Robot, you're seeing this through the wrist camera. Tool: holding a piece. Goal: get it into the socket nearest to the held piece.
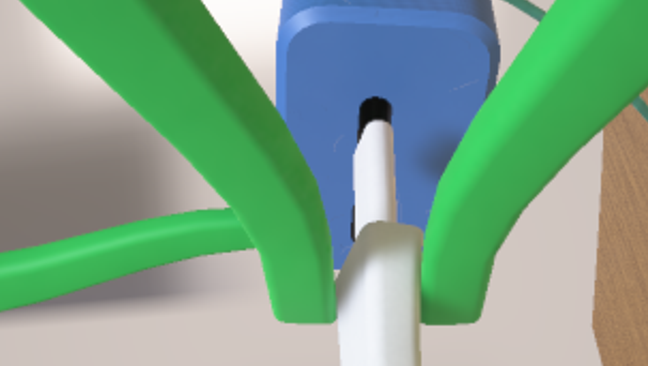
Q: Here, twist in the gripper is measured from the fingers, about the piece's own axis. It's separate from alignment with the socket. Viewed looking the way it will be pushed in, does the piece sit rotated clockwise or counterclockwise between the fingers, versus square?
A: clockwise
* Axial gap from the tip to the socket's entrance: 7 mm
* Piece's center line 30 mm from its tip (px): (379, 346)
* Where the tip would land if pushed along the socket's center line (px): (372, 109)
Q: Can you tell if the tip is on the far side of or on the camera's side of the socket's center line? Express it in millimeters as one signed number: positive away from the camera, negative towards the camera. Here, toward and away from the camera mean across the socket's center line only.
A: -3
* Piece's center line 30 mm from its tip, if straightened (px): (373, 318)
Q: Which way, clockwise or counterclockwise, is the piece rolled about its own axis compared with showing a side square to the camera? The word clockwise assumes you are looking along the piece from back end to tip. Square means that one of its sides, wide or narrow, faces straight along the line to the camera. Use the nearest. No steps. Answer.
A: Clockwise
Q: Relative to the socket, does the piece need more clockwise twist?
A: No.
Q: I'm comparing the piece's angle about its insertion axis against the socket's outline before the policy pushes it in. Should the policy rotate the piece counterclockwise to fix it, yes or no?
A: Yes.
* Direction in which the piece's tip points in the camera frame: [-0.01, -0.86, 0.52]
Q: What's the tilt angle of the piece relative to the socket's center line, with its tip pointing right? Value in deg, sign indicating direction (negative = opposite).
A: -1.2
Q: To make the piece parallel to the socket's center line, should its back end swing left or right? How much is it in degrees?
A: Left, 1.2°
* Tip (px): (373, 141)
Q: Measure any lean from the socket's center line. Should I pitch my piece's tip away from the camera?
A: Yes.
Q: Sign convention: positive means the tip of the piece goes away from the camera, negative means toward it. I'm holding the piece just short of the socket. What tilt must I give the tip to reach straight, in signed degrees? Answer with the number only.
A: 10.9
